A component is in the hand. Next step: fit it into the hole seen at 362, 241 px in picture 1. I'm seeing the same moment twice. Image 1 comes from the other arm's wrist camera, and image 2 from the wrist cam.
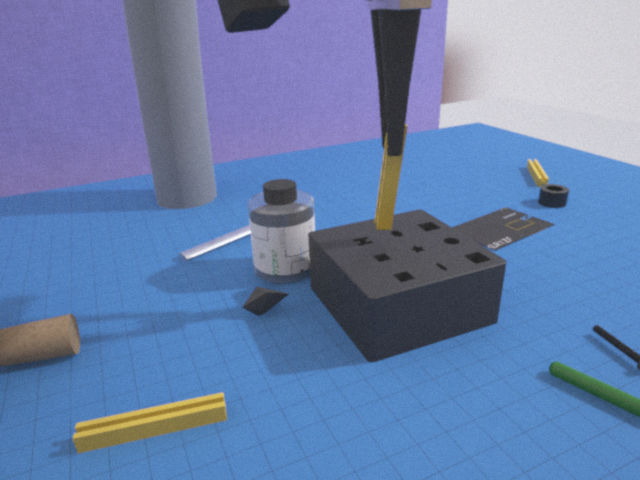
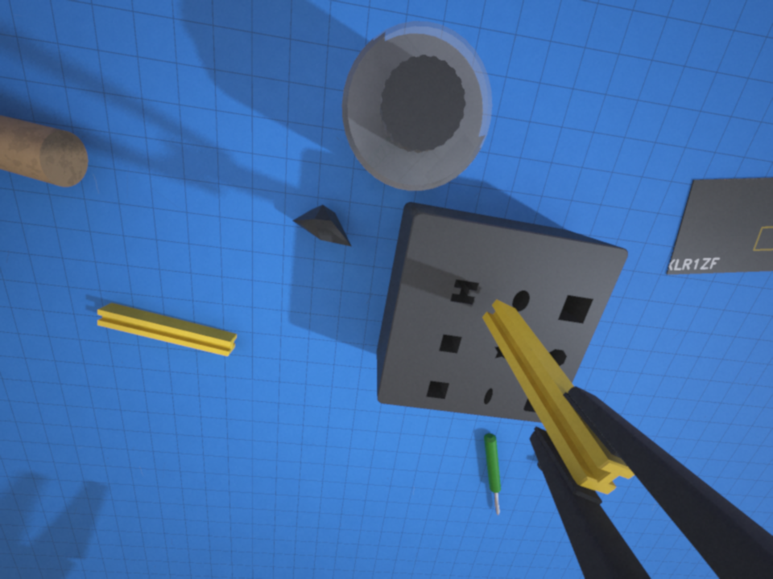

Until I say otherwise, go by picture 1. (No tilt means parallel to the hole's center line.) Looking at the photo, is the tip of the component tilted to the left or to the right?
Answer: To the left.
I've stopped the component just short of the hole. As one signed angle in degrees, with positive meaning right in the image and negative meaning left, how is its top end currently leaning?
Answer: 6°
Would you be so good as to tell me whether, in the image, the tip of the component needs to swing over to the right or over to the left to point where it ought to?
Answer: It needs to swing 6° over to the right.
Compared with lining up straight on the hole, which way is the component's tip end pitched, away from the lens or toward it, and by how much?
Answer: Away from the lens, 6°
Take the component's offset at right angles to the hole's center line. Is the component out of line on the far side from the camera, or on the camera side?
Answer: On the far side from the camera, 3.4 mm.
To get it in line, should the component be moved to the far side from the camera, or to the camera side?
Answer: To the camera side, 3.4 mm.
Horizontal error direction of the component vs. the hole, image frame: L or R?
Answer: R
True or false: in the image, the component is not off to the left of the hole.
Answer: True
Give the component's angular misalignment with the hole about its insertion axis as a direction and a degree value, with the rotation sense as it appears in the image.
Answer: clockwise 18 deg
